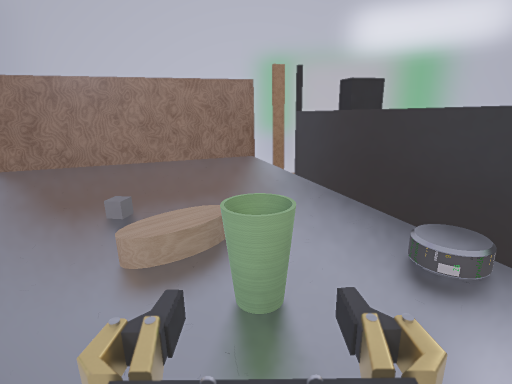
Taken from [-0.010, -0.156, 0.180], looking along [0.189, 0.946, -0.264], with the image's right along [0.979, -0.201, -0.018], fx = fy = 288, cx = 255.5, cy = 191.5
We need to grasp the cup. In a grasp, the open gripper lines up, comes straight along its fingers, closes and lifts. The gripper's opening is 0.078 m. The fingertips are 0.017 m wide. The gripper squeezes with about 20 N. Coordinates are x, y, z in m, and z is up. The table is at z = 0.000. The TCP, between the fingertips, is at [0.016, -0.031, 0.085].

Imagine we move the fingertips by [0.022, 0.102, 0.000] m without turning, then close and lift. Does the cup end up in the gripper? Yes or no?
No

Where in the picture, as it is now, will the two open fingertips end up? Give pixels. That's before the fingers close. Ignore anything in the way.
[214, 227] and [304, 225]

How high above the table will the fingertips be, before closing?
0.085 m

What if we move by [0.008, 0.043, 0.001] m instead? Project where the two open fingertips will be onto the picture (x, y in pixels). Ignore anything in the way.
[199, 260] and [316, 258]

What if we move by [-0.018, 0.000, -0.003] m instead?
[147, 314] and [301, 311]

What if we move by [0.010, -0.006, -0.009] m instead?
[205, 323] and [358, 321]

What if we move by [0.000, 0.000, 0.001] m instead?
[184, 302] and [336, 300]
